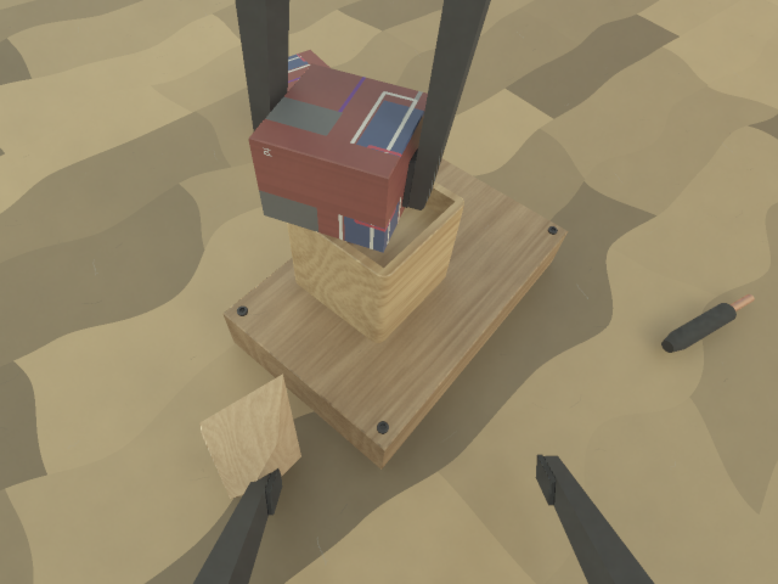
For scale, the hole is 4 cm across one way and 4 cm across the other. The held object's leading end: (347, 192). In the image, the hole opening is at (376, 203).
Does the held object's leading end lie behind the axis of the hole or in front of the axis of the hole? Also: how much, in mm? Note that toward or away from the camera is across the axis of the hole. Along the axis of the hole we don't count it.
8 mm in front

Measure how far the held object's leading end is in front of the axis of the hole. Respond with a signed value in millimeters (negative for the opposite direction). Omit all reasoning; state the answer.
8
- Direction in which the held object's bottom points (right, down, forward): [-0.06, 0.58, 0.81]

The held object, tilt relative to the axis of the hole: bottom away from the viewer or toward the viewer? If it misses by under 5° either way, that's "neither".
neither

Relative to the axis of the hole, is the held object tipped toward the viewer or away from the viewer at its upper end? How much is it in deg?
1.3° away
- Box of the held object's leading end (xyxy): [264, 141, 423, 253]

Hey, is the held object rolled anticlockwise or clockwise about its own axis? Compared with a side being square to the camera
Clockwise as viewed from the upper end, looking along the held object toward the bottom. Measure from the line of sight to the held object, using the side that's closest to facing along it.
Clockwise

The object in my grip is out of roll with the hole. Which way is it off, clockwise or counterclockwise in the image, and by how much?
Counterclockwise, by 19.5°.
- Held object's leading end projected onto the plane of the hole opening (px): (347, 219)

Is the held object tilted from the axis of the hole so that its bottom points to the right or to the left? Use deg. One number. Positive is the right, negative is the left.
0.4
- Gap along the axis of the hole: 13 mm
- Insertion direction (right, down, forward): [-0.06, 0.56, 0.82]
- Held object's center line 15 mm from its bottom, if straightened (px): (347, 155)

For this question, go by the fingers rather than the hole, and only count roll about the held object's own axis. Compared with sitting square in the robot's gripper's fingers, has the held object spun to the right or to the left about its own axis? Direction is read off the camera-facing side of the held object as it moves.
Left
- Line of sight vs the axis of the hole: 44.3°
